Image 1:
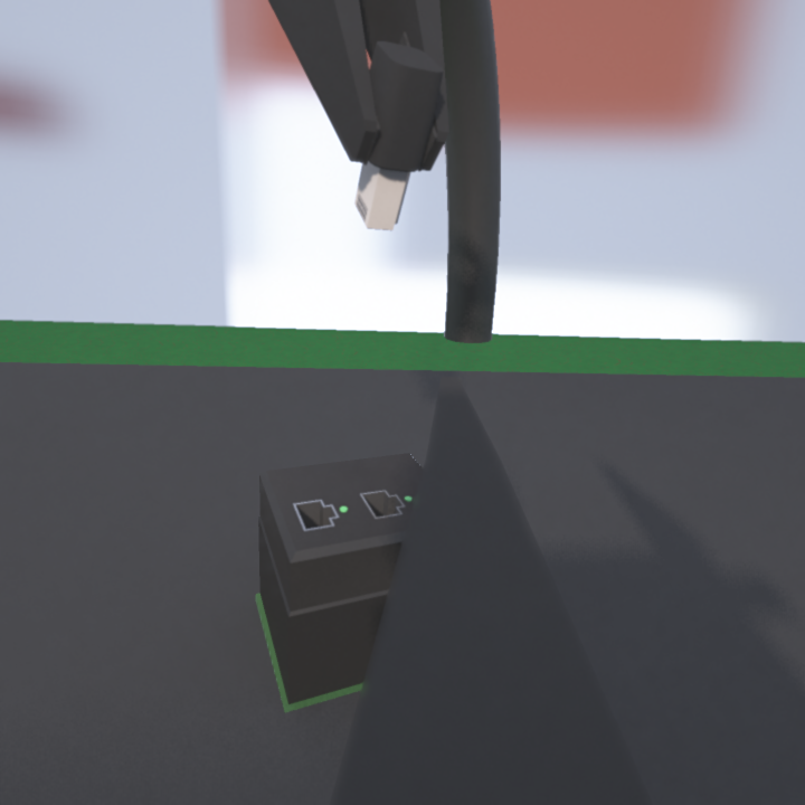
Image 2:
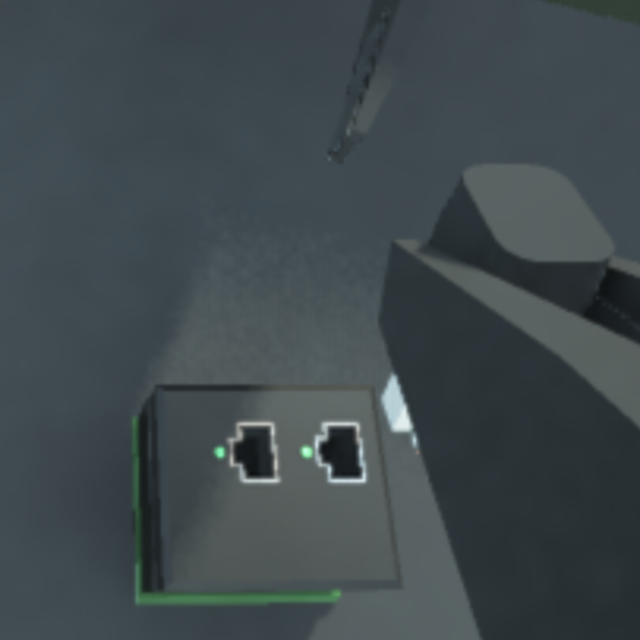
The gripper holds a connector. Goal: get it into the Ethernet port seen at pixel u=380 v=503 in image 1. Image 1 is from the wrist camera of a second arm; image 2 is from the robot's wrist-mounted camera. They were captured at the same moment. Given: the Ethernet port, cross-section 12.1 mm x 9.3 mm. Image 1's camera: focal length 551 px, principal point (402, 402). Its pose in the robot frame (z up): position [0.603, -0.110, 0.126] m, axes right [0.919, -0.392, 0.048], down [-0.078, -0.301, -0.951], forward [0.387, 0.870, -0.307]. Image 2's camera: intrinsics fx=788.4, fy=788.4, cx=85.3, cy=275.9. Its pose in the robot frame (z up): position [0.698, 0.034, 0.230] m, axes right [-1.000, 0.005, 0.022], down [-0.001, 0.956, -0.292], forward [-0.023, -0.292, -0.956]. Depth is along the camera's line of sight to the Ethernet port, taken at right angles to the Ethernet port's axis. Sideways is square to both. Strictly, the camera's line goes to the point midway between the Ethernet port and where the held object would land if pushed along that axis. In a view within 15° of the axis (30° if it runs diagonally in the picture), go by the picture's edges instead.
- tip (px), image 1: (372, 217)
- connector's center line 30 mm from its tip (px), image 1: (403, 81)
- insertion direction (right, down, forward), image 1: [-0.08, 0.92, 0.37]
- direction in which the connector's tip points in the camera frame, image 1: [-0.25, 0.69, 0.68]
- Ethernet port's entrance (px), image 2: (257, 452)
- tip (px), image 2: (428, 415)
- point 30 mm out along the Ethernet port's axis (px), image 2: (293, 426)
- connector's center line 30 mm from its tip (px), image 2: (517, 244)
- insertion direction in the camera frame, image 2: [-0.02, 0.37, 0.93]
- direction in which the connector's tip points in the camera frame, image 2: [0.00, 0.71, 0.70]
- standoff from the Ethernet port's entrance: 76.5 mm
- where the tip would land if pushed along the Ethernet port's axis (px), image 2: (280, 485)
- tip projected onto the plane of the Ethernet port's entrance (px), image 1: (357, 493)

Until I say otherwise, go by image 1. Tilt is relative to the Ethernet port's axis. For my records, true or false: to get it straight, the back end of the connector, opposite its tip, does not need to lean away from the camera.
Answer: False

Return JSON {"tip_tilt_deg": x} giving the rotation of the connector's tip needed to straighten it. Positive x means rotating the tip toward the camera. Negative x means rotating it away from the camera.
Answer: {"tip_tilt_deg": 22}

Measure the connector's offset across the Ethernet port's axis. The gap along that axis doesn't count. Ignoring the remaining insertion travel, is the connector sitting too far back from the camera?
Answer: Yes.

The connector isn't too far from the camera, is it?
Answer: Yes, it is.

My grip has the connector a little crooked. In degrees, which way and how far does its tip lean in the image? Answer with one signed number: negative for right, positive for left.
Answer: 10°

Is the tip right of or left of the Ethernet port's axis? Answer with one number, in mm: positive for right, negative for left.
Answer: -6.8

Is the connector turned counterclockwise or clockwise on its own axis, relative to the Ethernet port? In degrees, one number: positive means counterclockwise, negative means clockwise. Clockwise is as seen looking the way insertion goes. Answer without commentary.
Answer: -1
